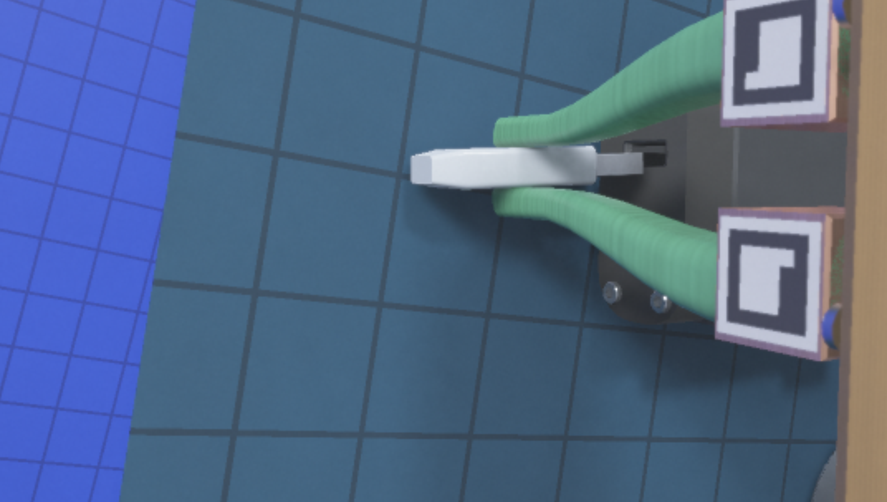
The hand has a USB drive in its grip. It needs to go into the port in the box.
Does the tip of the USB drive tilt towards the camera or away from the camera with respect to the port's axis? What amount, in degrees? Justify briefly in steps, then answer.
Tip at (626, 163)
30 mm back along its center line: (497, 167)
If it were straight, that would be at (508, 161)
The difference has a component of 11.9 px away from the camera
At about 2.9 px/mm, that's 11.9 / 2.9 = 4.1 mm
Its back end leans asin(4.1 / 30) = 8° that way, so its tip points towards the camera
Answer: 8° towards
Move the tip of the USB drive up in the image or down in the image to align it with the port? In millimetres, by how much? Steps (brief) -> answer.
Tip at (626, 163), port at (644, 153)
Gap along the axis ≈ 2.2 mm
Pushed straight in, it lands at (634, 163)
Its miss has a component of 10.3 px down in the image
Scale that way ≈ 4.8 px/mm
Offset = 10.3 / 4.8 = 2.1 mm
Answer: 2.1 mm up
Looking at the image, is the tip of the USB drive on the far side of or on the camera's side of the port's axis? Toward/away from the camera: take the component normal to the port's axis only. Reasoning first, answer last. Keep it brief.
Tip at (626, 163), port at (644, 153)
Gap along the axis ≈ 2.2 mm
Pushed straight in, it lands at (634, 163)
Its miss has a component of 9.6 px away from the camera
Scale that way ≈ 3.31 px/mm
Offset = 9.6 / 3.31 = 2.9 mm
Answer: far side
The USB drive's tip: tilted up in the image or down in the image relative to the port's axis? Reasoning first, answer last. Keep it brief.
Tip at (626, 163)
30 mm back along its center line: (497, 167)
If it were straight, that would be at (508, 161)
The difference has a component of 6.7 px down in the image
At about 5.16 px/mm, that's 6.7 / 5.16 = 1.3 mm
Its back end leans asin(1.3 / 30) = 2° that way, so its tip points up in the image
Answer: up
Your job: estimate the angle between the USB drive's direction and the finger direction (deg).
98
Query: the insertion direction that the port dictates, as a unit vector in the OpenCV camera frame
[0.86, -0.01, 0.51]
